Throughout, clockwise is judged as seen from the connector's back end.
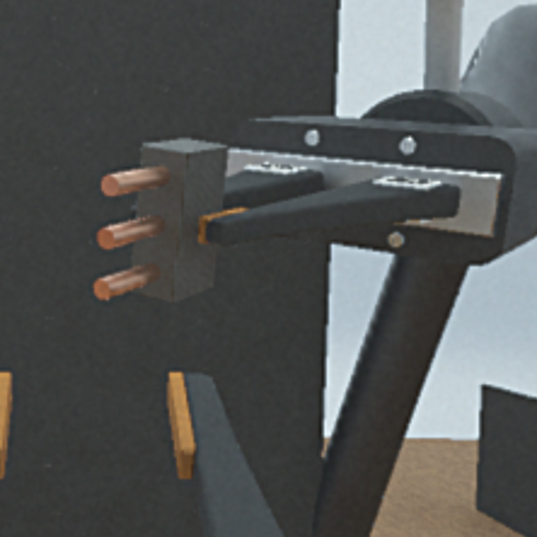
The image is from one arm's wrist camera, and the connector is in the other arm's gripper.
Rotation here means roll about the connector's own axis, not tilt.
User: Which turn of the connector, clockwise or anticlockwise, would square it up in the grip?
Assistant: Clockwise

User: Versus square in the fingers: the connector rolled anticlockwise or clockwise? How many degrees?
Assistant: Anticlockwise, 4°

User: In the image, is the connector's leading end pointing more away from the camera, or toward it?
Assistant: Toward
